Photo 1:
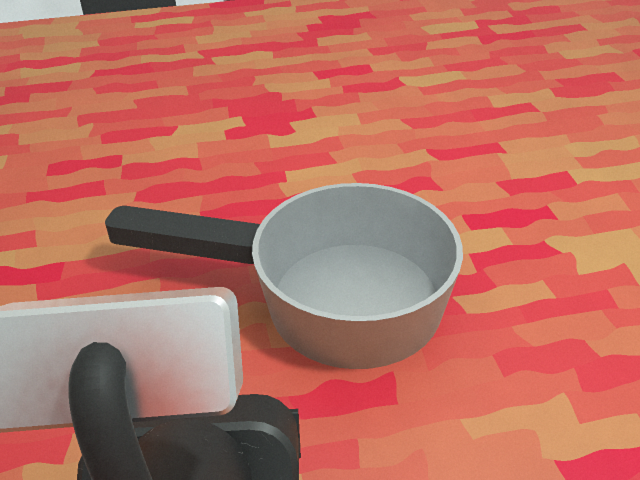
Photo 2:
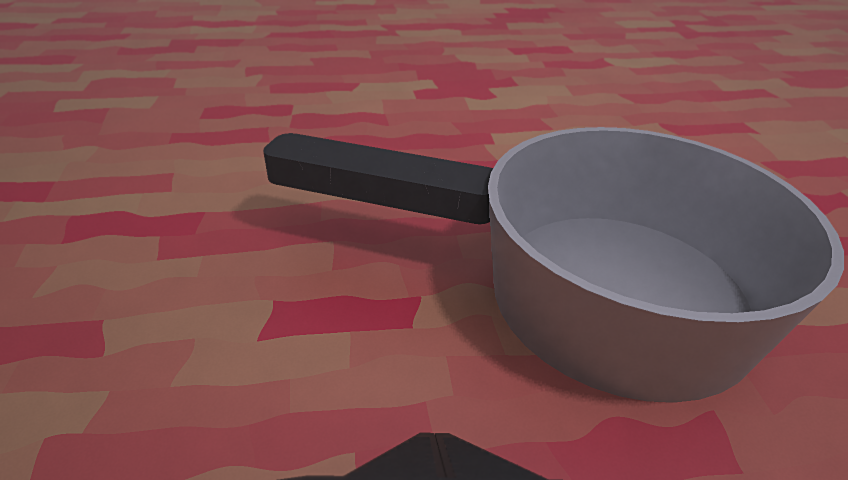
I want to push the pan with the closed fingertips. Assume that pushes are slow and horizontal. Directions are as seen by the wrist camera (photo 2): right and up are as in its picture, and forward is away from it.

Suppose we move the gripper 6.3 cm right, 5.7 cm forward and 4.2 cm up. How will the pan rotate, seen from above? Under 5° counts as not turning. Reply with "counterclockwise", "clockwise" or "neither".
neither

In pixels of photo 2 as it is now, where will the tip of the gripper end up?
(591, 286)

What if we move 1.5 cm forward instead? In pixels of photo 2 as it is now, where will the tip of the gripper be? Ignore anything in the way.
(433, 429)

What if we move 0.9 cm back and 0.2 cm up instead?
(435, 453)

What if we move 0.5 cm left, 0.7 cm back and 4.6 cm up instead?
(418, 290)

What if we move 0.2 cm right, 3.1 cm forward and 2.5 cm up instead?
(439, 340)

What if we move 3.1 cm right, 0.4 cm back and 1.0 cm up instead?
(544, 419)

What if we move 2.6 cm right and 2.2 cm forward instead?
(511, 422)
